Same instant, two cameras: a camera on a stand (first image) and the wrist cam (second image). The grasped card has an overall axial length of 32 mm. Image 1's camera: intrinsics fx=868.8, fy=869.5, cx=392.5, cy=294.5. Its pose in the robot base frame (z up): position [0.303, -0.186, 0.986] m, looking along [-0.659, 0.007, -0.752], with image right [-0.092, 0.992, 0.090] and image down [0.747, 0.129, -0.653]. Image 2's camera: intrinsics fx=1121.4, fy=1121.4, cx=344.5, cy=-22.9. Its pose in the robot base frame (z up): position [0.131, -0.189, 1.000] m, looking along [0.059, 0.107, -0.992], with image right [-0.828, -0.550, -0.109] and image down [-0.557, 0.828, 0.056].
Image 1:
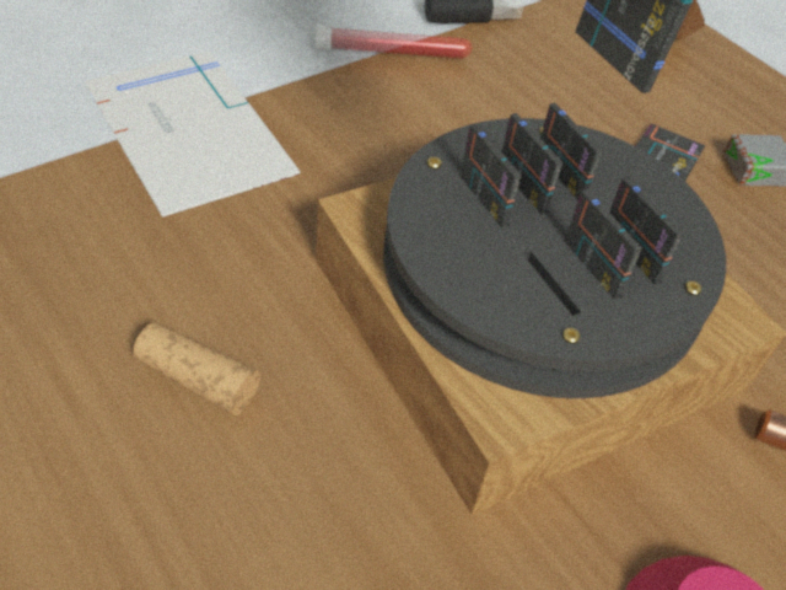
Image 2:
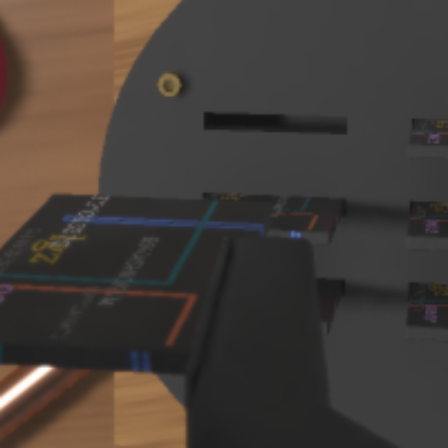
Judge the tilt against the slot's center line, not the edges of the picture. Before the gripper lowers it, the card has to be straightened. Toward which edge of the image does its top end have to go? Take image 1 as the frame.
Left
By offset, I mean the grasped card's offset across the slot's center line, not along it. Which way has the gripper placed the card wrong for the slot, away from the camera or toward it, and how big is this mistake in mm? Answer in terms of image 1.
Toward the camera, 3.0 mm.
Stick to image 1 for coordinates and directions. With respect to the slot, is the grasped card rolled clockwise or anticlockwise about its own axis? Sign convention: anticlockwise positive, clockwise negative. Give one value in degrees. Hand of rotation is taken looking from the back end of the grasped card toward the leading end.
-0.3
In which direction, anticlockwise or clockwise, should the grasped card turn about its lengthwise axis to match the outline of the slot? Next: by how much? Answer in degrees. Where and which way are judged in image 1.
0.3° anticlockwise
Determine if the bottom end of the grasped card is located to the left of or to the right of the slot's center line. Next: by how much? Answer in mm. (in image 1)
3.1 mm left
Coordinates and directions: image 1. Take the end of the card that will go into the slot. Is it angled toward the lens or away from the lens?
Toward the lens
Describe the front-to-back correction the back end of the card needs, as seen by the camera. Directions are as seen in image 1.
Leaning toward the camera
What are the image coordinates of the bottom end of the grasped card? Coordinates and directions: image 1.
[610, 61]
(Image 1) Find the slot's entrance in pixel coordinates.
[551, 282]
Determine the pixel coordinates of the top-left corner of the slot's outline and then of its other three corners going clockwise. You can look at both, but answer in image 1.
[521, 253], [530, 250], [581, 312], [572, 316]
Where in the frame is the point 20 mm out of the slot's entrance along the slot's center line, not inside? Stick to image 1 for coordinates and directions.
[568, 230]
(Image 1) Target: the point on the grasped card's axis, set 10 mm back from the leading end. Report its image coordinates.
[628, 18]
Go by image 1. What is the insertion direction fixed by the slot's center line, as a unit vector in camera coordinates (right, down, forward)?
[-0.09, 0.65, 0.75]
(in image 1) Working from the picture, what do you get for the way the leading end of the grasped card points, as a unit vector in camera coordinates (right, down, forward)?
[-0.19, 0.69, 0.70]
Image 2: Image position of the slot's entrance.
[274, 123]
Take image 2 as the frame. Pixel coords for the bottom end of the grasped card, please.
[162, 206]
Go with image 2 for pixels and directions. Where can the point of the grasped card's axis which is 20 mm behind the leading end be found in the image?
[105, 289]
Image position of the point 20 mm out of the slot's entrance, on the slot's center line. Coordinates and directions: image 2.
[252, 147]
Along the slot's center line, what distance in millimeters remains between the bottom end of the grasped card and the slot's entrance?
71.9 mm
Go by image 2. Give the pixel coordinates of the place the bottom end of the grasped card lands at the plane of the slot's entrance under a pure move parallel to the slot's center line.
[276, 98]
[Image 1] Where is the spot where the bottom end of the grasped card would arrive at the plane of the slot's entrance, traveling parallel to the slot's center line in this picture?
[537, 286]
